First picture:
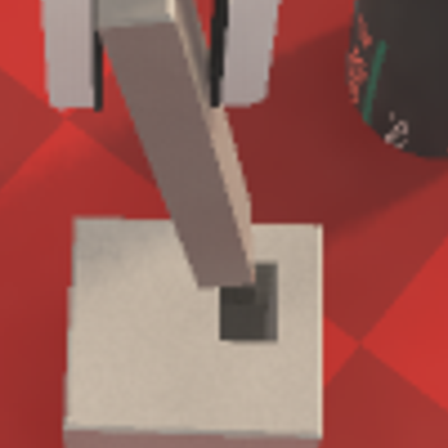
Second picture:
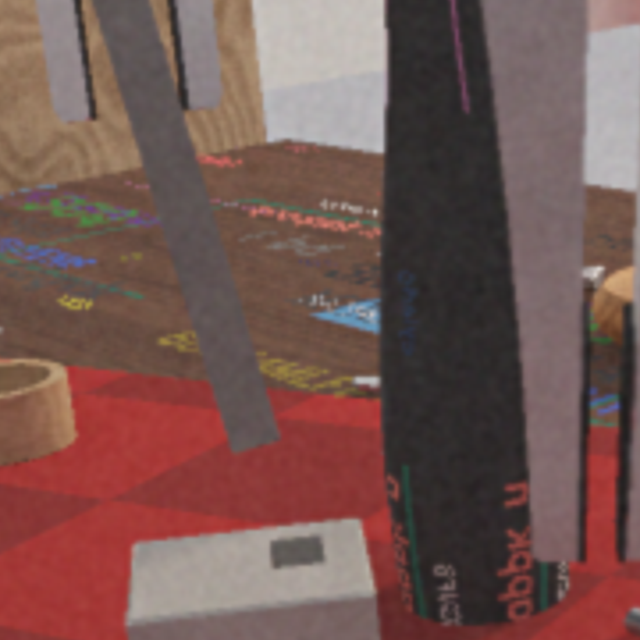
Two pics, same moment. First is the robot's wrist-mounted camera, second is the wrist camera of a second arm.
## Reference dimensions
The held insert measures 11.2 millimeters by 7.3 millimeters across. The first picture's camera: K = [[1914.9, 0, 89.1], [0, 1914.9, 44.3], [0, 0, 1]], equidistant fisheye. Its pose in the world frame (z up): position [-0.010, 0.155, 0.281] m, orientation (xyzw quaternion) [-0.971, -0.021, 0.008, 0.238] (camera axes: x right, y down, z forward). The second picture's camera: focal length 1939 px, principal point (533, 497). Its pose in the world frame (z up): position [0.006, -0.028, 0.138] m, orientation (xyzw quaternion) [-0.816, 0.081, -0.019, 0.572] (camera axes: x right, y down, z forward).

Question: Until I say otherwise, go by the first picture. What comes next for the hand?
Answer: Swing the held insert's rear end 9° right and 4° farther from the camera, pivoting on its lower end. Twist it 4° clockwise, as seen from its rear end. Move the held insert 4.4 mm right. Then guide it straight in.
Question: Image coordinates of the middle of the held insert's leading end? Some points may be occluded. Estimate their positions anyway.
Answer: (225, 247)
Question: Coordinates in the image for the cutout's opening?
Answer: (248, 301)
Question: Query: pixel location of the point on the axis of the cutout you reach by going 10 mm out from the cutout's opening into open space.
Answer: (254, 276)
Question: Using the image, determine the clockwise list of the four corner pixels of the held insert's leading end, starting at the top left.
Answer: (199, 212), (246, 208), (251, 282), (203, 286)
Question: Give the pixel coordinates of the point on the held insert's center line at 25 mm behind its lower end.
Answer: (202, 177)
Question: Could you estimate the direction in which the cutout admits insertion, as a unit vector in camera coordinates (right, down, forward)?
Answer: [0.01, 0.46, 0.89]
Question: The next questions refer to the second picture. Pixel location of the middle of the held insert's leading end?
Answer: (253, 435)
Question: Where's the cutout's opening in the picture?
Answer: (296, 551)
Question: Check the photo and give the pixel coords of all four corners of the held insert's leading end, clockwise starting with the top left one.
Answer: (229, 430), (270, 418), (277, 441), (235, 453)
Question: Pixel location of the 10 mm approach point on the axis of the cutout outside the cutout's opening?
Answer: (289, 488)
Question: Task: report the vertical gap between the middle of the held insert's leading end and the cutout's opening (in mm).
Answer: 18.6
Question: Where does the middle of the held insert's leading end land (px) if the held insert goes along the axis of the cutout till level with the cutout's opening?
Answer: (267, 553)
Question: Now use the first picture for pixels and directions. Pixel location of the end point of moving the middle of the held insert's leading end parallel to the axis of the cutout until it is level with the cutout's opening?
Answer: (216, 296)
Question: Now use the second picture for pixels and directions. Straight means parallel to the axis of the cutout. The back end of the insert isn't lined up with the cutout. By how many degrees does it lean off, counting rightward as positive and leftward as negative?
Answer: -10°
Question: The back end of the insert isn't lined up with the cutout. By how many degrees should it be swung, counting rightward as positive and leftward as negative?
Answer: +10°
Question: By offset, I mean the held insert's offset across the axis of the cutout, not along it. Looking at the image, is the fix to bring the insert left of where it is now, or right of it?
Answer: The fix is to bring it right.
